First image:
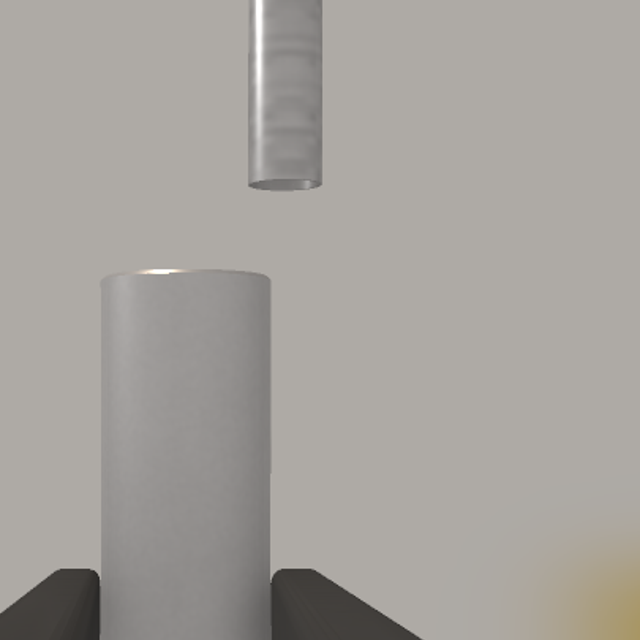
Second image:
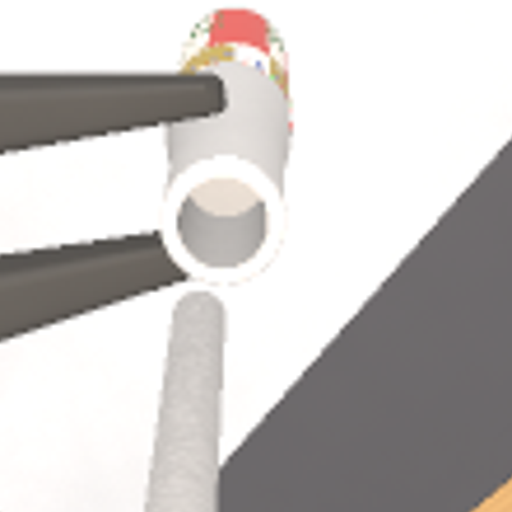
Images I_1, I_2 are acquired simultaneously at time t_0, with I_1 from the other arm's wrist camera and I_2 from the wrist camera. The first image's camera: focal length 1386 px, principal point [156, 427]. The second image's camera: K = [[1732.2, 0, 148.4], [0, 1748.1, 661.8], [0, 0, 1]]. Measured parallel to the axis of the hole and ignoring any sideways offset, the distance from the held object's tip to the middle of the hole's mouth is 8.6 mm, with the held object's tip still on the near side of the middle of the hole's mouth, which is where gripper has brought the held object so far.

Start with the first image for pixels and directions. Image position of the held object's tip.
[285, 184]

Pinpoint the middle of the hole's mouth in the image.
[185, 277]

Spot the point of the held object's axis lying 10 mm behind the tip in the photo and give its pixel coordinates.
[285, 83]

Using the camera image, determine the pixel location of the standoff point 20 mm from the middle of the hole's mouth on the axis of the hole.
[185, 81]

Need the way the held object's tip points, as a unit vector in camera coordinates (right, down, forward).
[0.00, 1.00, 0.01]

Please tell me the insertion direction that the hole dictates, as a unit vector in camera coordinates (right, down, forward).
[0.00, 1.00, 0.01]

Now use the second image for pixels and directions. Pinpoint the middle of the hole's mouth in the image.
[222, 223]

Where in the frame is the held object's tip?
[199, 316]

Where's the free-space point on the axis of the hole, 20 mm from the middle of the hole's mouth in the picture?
[220, 261]

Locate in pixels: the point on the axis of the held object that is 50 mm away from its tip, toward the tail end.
[186, 449]

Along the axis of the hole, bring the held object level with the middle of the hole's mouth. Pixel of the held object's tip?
[200, 298]

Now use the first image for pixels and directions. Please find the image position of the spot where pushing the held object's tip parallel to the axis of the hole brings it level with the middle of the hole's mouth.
[285, 272]

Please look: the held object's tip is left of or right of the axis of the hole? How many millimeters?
Right, 10 mm

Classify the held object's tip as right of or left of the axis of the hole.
Right

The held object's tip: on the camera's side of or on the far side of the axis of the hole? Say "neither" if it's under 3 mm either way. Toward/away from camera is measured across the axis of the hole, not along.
Camera's side

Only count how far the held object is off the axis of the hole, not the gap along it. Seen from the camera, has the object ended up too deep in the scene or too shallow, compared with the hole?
Too shallow

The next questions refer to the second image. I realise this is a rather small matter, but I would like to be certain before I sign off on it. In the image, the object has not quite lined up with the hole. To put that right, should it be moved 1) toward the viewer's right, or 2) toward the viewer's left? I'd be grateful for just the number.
1

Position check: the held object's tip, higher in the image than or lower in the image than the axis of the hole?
Lower

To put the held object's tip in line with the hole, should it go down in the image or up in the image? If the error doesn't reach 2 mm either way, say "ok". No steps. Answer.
Up
